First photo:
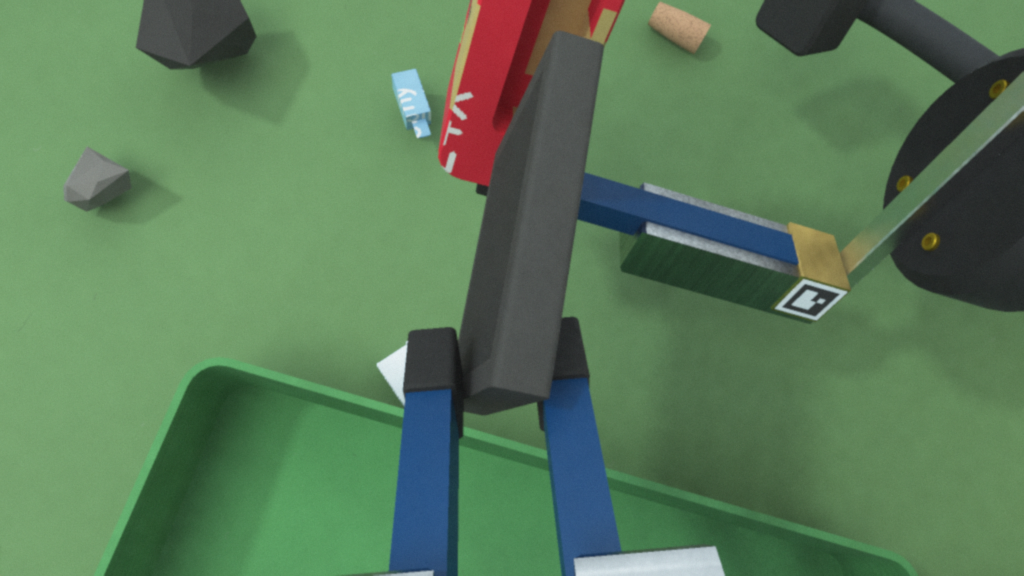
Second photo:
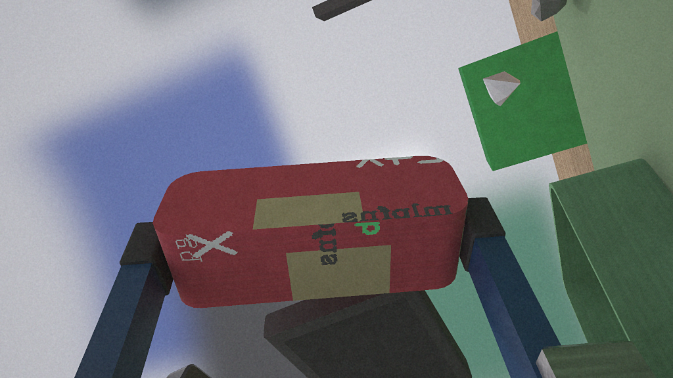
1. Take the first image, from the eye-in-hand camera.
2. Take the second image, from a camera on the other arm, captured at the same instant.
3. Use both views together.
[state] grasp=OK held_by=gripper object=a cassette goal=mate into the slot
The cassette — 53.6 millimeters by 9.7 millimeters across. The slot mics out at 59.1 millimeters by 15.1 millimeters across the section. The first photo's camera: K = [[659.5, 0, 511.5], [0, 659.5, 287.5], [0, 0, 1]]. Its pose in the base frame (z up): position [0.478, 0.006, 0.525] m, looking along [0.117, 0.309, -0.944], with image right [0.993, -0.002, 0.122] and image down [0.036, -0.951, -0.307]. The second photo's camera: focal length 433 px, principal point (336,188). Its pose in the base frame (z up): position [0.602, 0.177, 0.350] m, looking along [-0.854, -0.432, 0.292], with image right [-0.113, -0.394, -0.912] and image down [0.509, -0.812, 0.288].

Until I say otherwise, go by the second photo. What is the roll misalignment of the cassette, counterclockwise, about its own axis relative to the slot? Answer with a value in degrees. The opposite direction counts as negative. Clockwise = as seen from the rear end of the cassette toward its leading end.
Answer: +1
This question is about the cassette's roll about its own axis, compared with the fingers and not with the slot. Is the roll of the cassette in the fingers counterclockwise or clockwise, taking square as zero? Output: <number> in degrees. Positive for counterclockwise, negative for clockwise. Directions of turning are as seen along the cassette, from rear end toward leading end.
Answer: -15
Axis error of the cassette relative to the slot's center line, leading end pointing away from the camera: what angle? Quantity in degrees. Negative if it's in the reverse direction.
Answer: -1
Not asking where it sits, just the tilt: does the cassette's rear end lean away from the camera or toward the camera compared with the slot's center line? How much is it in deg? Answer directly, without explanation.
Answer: away, 1°
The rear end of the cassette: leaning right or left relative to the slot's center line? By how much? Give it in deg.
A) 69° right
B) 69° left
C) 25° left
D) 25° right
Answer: D
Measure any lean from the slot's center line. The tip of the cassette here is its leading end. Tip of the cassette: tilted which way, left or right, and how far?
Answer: 25° to the left
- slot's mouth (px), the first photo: (556,35)
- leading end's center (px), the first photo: (540,109)
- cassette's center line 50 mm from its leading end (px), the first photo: (500,330)
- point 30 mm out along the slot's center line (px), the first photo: (559,117)
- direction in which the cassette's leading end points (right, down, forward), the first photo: [0.17, -0.95, 0.27]
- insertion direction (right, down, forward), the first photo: [0.02, -0.77, 0.64]
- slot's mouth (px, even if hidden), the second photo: (298,273)
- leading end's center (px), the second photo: (333,299)
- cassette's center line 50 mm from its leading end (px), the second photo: (392,371)
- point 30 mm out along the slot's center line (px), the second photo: (306,334)
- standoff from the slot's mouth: 13.6 mm
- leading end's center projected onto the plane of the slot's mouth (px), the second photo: (331,270)
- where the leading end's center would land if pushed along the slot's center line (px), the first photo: (540,74)
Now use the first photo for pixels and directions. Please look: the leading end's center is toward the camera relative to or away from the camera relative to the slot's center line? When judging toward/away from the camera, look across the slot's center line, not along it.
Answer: away
